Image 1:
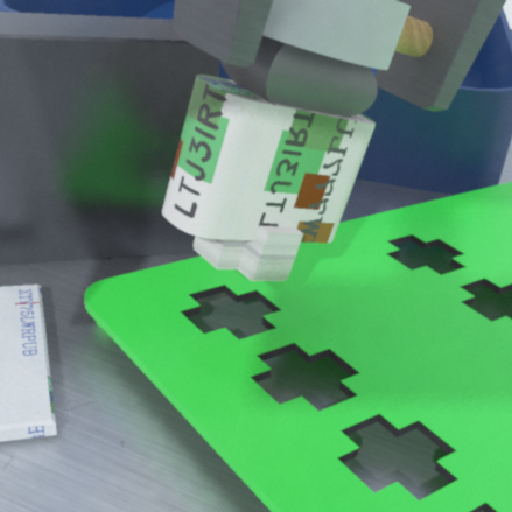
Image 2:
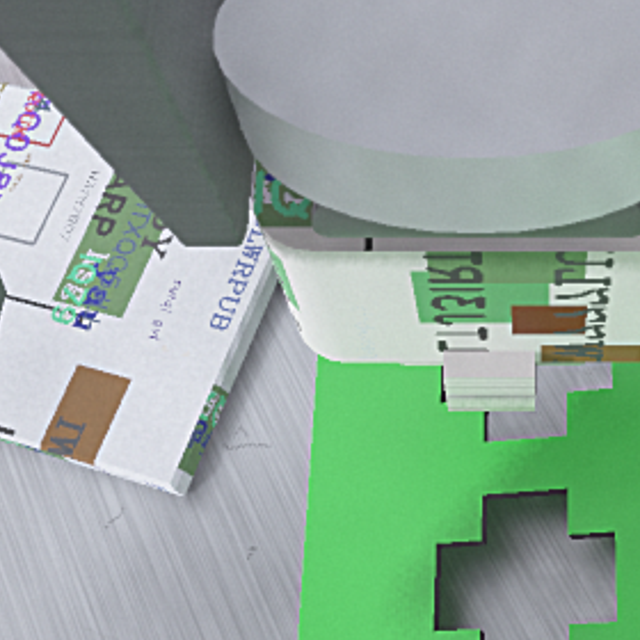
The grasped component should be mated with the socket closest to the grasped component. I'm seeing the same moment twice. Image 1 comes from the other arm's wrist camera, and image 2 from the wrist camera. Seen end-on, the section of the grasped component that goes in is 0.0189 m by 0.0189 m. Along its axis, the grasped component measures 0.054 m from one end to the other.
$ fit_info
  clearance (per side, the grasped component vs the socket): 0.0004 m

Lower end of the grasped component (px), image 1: (242, 260)
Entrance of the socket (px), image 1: (231, 310)
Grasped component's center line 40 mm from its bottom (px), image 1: (305, 57)
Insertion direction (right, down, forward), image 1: [-0.12, 0.81, 0.57]
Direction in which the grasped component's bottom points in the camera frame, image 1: [-0.31, 0.85, 0.43]
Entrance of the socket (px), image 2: (525, 356)
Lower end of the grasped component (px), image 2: (493, 328)
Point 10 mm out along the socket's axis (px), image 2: (502, 320)
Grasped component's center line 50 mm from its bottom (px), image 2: (474, 59)
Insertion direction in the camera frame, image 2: [0.24, 0.40, 0.88]
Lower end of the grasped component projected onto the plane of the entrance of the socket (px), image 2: (525, 375)
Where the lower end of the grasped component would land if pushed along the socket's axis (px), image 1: (237, 316)

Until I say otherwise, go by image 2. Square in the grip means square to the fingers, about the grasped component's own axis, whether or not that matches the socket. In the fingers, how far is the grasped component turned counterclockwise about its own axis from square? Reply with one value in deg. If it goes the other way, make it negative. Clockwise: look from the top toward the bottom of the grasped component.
0

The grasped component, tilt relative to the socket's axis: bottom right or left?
Left

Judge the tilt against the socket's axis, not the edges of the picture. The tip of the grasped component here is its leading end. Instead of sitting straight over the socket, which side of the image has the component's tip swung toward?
Left
